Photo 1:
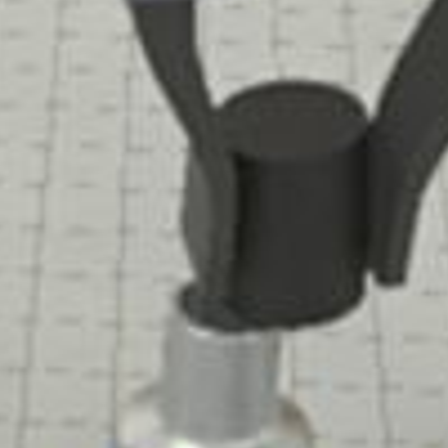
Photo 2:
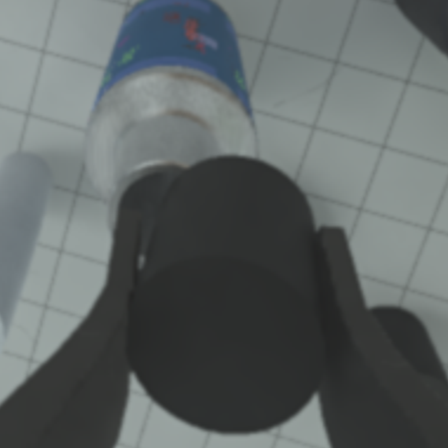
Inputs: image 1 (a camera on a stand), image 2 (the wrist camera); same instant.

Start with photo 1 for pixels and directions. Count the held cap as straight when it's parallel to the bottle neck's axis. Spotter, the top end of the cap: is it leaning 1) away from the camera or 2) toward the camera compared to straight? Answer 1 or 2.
2

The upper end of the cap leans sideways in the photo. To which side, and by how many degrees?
Left, 6°

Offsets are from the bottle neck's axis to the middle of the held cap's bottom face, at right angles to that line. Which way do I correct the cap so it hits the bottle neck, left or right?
left

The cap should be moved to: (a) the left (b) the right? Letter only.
a

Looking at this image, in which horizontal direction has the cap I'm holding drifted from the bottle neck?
To the right.

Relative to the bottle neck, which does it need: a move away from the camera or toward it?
toward

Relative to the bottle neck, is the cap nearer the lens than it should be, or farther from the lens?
Farther
